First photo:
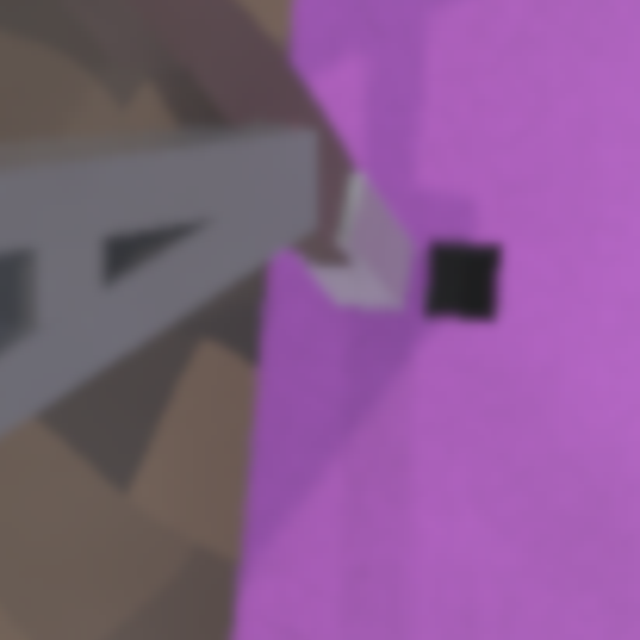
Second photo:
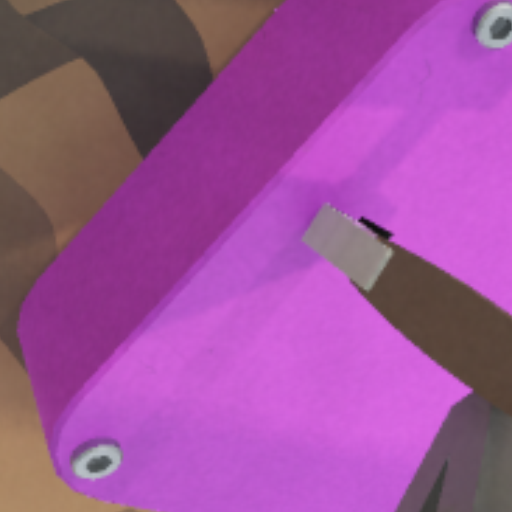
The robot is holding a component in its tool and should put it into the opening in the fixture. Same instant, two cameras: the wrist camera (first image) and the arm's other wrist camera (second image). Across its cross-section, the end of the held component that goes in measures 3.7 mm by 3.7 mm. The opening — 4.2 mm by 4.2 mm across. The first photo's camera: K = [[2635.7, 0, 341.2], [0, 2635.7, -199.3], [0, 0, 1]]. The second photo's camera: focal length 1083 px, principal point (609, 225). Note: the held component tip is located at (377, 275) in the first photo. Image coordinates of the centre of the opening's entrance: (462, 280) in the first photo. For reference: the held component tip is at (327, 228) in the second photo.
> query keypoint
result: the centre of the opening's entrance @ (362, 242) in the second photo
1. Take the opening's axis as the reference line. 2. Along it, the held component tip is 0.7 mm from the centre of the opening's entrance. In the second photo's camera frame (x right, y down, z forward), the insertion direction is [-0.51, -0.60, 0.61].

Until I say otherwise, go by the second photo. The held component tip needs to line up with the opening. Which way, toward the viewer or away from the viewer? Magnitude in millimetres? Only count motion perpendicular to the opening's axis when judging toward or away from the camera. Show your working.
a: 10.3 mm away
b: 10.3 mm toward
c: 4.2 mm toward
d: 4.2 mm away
The second photo: tip at (327, 228), opening at (362, 242)
The first photo: tip at (377, 275), opening at (462, 280)
Let g be the gap along the axis, d the offset away from the second photo's camera, and s the offset to the right in the second photo
s ≈ -2.0 mm
In the second photo it looks -2.5 mm out along the axis: 0.71 g + 0.7 d + 0.01 s = -2.5
In the first photo it looks 4.5 mm out along the axis: 0.32 g - 0.93 d - 0.19 s = 4.5
Solving: g = 0.7 mm, d = -4.2 mm
Answer: d
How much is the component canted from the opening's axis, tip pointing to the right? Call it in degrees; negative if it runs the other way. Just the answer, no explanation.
-15
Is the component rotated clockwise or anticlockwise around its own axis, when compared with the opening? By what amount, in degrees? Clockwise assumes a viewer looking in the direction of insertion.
clockwise, 1 deg
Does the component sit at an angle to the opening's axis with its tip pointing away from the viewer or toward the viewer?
away
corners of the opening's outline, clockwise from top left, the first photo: (428, 239), (502, 243), (496, 322), (422, 317)
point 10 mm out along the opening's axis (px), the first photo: (401, 262)
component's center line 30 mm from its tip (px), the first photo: (186, 33)
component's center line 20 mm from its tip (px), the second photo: (468, 334)
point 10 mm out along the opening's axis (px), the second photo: (406, 315)
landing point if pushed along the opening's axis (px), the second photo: (324, 223)
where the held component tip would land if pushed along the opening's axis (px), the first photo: (381, 276)
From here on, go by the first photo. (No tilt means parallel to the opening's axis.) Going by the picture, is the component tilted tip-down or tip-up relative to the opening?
tip-down
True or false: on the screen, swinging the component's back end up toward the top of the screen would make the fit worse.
True
